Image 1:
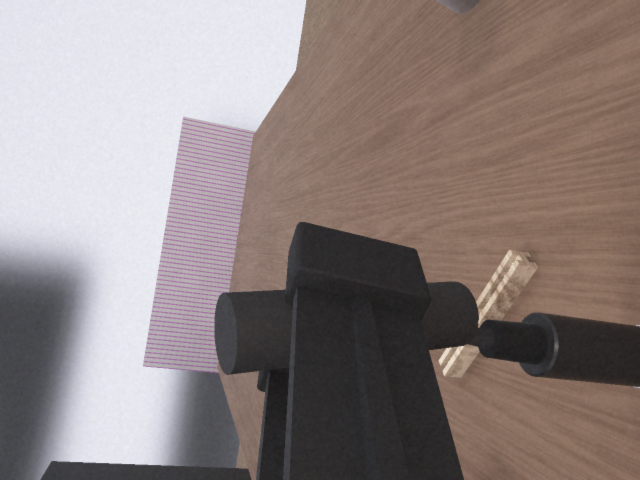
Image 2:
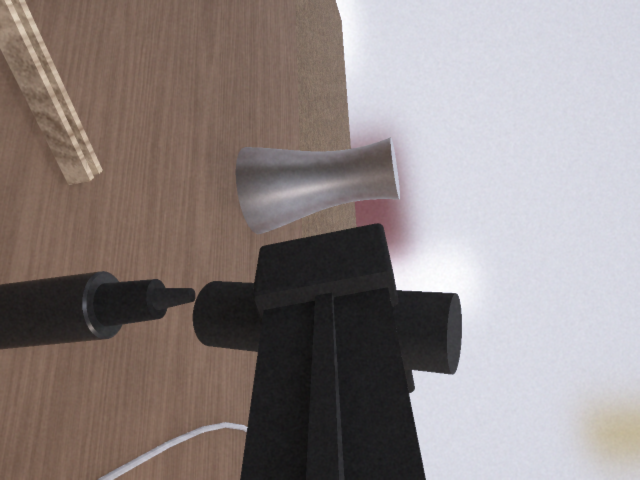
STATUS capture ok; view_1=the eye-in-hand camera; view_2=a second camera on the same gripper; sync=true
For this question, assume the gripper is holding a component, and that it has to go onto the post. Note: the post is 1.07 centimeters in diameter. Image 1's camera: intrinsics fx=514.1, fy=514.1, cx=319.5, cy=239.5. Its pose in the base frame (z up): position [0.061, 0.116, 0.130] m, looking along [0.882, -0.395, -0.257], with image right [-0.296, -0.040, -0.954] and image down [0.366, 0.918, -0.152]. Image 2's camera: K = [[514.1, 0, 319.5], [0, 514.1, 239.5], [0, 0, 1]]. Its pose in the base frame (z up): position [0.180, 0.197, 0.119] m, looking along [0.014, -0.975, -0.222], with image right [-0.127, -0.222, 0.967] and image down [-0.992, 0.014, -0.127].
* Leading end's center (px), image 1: (456,313)
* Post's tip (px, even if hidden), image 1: (456,334)
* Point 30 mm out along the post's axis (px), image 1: (342,321)
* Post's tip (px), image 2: (192,295)
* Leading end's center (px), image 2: (212,313)
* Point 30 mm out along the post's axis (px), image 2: (315,281)
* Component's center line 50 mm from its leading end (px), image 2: (417,330)
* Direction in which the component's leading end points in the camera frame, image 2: [-0.90, -0.01, 0.43]
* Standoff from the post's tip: 3 mm
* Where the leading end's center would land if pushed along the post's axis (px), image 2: (202,314)
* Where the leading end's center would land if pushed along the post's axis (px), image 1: (466,314)

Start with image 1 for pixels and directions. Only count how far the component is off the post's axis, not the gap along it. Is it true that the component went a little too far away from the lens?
No

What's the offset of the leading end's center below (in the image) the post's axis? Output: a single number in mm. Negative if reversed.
-5

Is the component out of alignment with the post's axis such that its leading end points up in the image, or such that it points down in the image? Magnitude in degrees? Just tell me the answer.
Up, 9.7 degrees

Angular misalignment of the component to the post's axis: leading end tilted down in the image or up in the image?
Up

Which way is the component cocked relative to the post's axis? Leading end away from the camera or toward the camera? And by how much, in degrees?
Away, 10.7 degrees

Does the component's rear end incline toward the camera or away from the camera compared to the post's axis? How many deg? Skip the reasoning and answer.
Toward, 10.7 degrees
